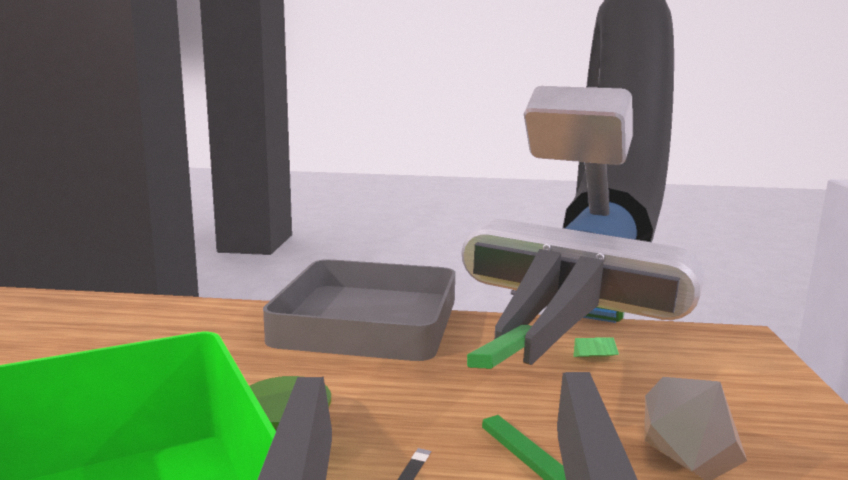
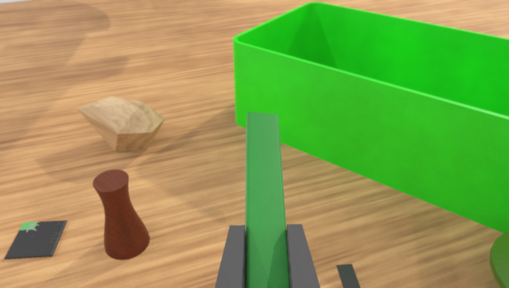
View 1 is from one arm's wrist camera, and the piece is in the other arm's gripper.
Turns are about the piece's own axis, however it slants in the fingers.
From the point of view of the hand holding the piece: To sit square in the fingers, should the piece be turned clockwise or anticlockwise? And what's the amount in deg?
11° anticlockwise
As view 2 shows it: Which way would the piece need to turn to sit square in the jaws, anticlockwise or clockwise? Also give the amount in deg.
11° anticlockwise
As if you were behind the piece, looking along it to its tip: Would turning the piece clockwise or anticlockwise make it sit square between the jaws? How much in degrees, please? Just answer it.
11° anticlockwise
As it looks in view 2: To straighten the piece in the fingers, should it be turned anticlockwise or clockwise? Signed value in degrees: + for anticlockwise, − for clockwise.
11
